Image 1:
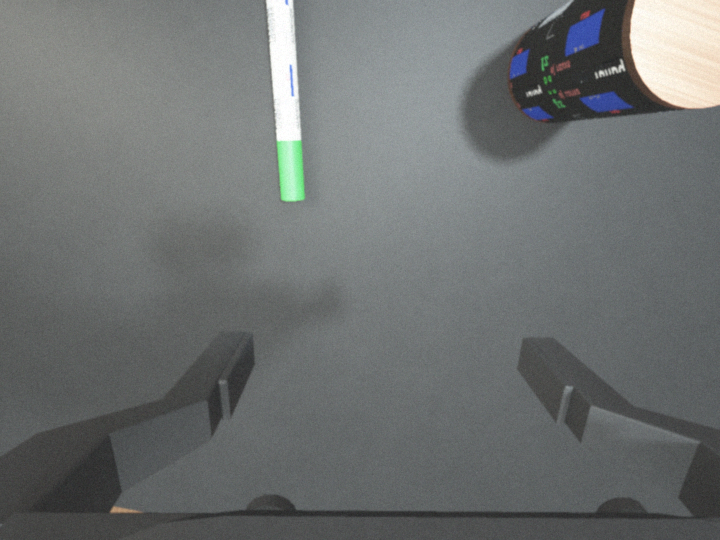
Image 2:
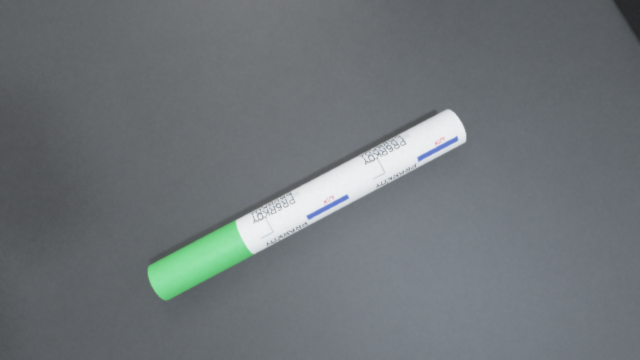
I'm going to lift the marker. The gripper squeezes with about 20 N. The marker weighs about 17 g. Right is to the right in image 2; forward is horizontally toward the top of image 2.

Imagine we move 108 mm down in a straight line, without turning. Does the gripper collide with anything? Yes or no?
No
